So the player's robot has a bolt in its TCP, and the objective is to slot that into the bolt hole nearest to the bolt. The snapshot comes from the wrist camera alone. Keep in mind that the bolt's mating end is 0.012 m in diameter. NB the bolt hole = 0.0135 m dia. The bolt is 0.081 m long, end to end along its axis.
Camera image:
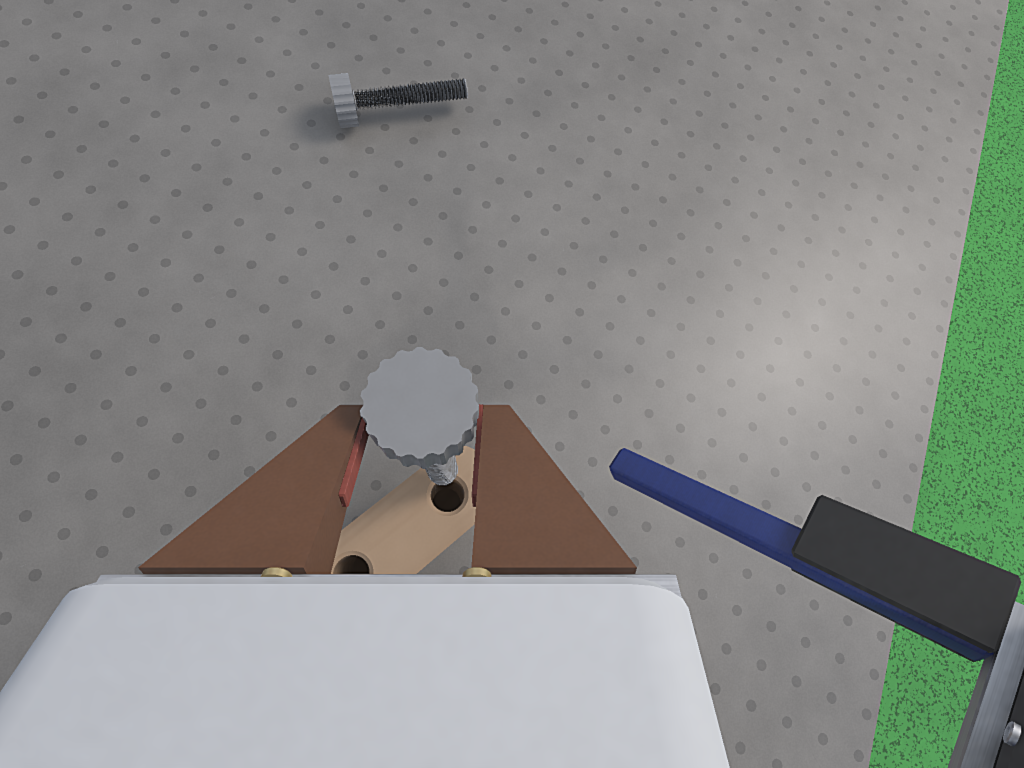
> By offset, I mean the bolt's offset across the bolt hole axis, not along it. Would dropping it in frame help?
Yes
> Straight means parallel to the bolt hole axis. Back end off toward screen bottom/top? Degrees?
Toward screen top, 5°
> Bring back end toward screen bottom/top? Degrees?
Toward screen bottom, 5°
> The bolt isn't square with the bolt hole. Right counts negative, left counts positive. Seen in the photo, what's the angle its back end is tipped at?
4°
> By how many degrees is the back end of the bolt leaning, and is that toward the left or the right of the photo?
4°, toward the left.
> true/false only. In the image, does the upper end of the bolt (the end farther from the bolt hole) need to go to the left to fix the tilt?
false
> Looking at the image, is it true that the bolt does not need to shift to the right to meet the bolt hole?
No
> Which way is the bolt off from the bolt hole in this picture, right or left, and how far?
Left, 2 mm
